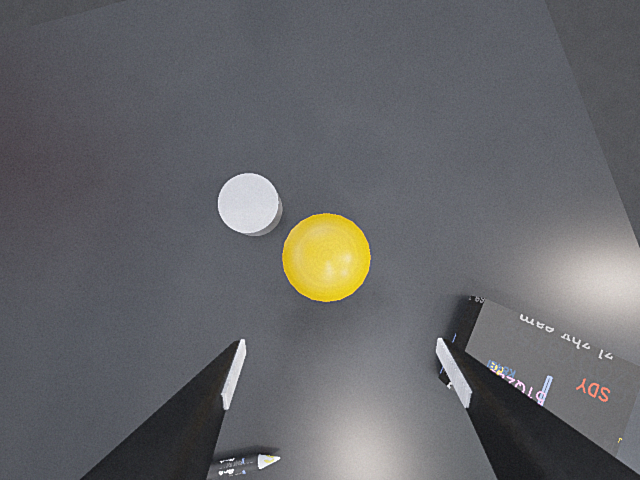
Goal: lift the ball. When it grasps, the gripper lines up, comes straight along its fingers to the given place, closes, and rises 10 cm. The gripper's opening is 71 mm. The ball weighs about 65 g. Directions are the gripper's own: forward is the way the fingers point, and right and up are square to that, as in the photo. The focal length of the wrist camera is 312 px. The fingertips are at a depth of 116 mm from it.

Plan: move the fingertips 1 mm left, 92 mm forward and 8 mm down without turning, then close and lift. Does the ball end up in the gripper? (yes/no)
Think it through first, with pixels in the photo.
Open fingertips: (276, 262) and (384, 261)
Their height above the table: 37 mm
Way in: clear.
The fingers overlap it by 22 mm from their tips.
Width at the pads: 55 mm
Once gripped, the pads press on it about 15° from head-on.
Weight: about 65 g
Center of mass: (326, 257)
The pads can hold that.
Answer: yes
